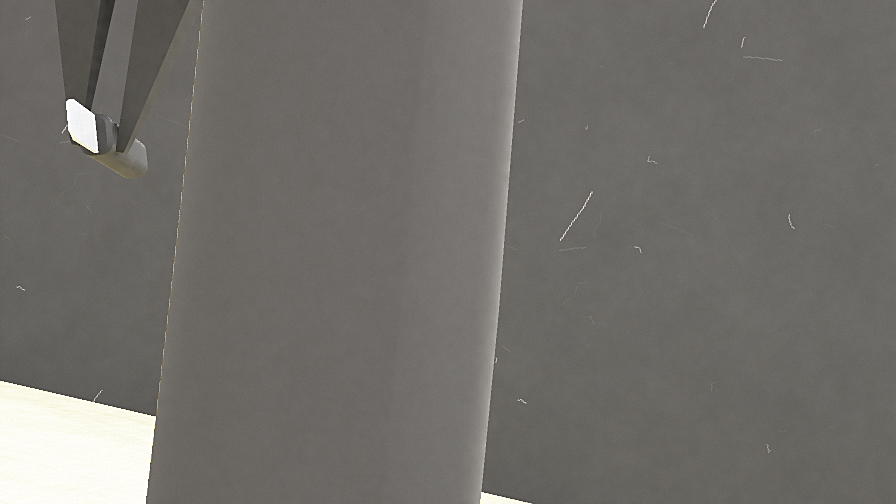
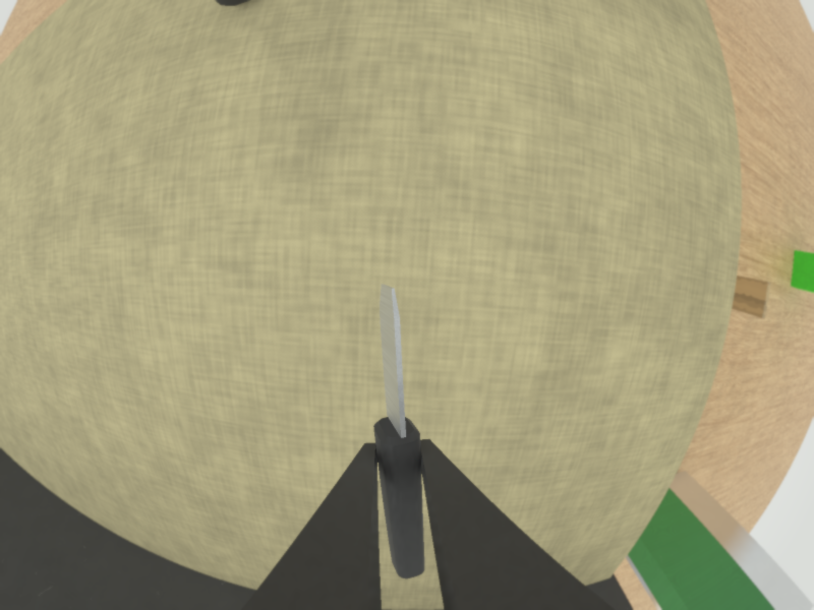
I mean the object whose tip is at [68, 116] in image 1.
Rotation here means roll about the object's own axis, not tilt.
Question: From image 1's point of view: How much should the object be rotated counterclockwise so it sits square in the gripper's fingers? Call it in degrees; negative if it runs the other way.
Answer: -16
